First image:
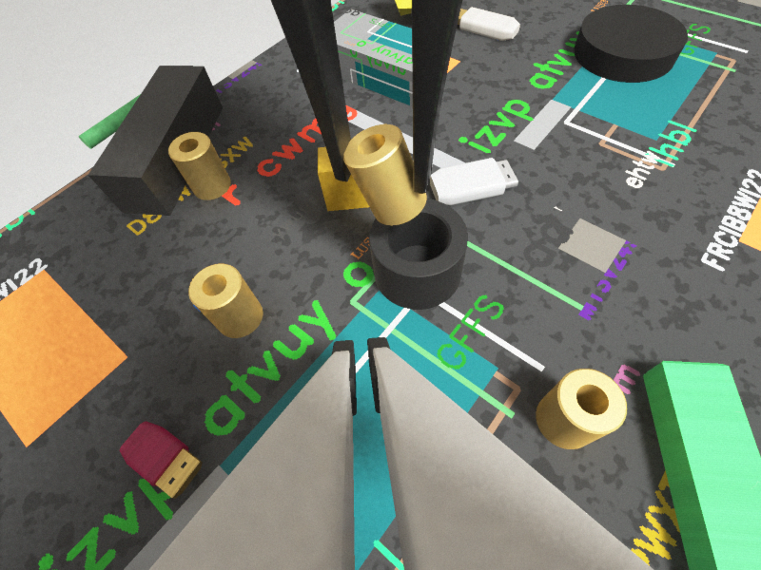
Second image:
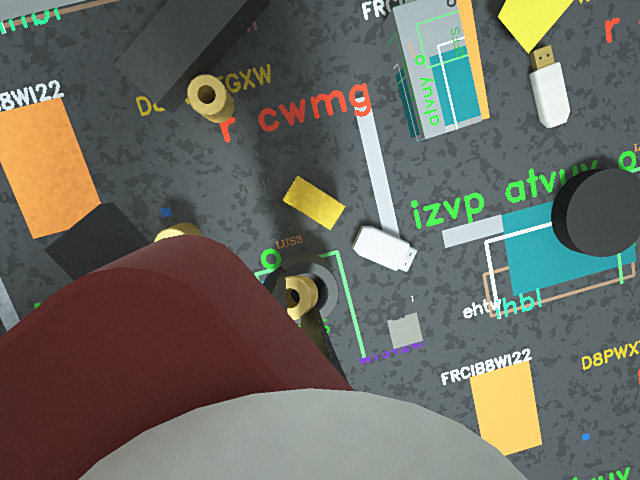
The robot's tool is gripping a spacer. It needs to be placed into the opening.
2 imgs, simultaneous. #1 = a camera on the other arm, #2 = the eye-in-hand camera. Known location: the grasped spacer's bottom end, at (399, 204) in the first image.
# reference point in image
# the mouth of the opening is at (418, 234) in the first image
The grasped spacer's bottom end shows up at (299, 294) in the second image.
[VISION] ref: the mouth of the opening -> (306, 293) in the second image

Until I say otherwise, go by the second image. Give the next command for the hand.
Swing the spacer's rear end 9° to the right and 16° further from the camera, pivoting on its leading end. Shift the spacer 3.9 mm to the right and 6.1 mm further from the camera. Then push it straight in.
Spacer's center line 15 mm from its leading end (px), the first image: (385, 174)
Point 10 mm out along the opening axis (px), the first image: (418, 219)
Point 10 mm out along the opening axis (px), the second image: (307, 299)
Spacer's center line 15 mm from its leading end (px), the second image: (294, 296)
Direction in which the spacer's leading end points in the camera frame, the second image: [0.11, 0.08, 0.99]
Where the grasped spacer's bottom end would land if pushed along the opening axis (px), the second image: (298, 285)
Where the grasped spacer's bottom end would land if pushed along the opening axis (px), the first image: (400, 231)
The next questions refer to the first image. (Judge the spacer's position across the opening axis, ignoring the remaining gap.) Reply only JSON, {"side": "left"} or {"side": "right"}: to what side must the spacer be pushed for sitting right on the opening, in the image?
{"side": "right"}
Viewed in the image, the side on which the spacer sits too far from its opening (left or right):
Left
